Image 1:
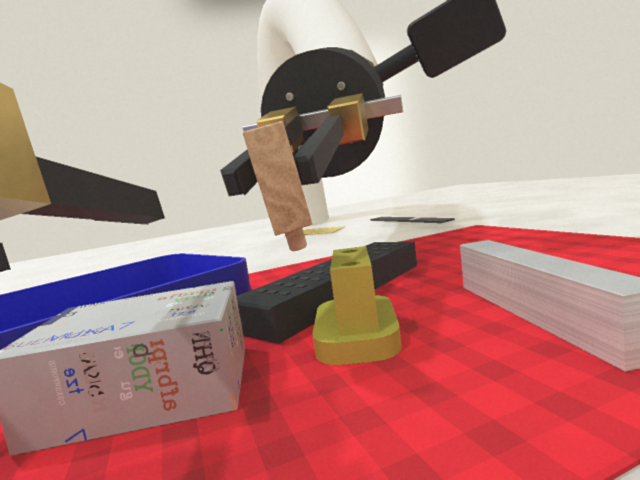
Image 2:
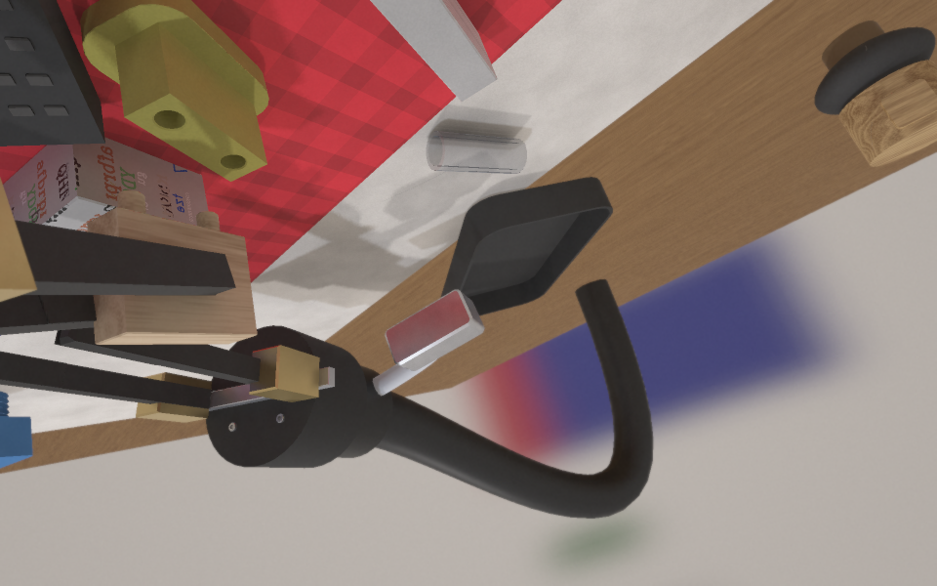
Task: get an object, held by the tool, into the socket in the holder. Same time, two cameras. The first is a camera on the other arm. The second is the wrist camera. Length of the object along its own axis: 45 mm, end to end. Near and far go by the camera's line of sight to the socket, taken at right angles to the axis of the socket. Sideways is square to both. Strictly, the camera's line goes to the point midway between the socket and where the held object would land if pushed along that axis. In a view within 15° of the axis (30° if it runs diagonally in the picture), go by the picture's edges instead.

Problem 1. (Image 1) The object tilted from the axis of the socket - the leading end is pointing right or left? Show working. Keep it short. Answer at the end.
Leading end at [296, 241]
30 mm back along its center line: [274, 169]
If it were straight, that would be at [285, 167]
The difference has a component of 10.6 px left
At about 2.56 px/mm, that's 10.6 / 2.56 = 4.1 mm
Its back end leans asin(4.1 / 30) = 8° that way, so its leading end points right
Answer: Right

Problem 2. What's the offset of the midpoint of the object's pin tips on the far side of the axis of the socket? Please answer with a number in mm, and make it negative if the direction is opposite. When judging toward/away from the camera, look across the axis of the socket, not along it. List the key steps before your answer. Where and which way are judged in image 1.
Image 1: leading end at [296, 241], socket at [349, 256]
Image 2: leading end at [171, 205], socket at [204, 143]
Let g be the gap along the axis, d the offset away from image 1's camera, and s the offset to the right in image 1
s ≈ -21.2 mm
In image 1 it looks 8.6 mm out along the axis: 0.98 g + 0.2 d + 0.01 s = 8.6
In image 2 it looks -12.7 mm across the axis (right is positive): -0.66 d + 0.75 s = -12.7
Solving: g = 10.0 mm, d = -4.8 mm
Answer: -4.8

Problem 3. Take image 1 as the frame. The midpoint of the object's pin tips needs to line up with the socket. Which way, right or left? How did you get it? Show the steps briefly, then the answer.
Leading end at [296, 241], socket at [349, 256]
Gap along the axis ≈ 10.1 mm
Pushed straight in, it lands at [299, 266]
Its miss has a component of 51.1 px left
Scale that way ≈ 2.41 px/mm
Offset = 51.1 / 2.41 = 21.2 mm
Answer: Right

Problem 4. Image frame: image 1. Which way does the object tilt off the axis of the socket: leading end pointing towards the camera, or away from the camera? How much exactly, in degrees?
Away, 4 degrees

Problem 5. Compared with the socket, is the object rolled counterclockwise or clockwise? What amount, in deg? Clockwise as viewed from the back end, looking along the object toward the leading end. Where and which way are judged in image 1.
Counterclockwise, 11 degrees

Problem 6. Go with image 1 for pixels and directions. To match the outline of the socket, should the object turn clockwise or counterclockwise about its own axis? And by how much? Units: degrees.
Clockwise, 11 degrees

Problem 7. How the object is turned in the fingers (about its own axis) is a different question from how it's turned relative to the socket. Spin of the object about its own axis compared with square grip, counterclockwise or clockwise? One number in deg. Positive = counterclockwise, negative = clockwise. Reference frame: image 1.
+21
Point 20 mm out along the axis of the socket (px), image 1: [343, 209]
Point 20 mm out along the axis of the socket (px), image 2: [214, 197]
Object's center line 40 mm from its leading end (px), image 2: [183, 323]
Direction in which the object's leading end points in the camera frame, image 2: [-0.21, -0.96, 0.18]
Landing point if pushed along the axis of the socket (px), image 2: [167, 179]
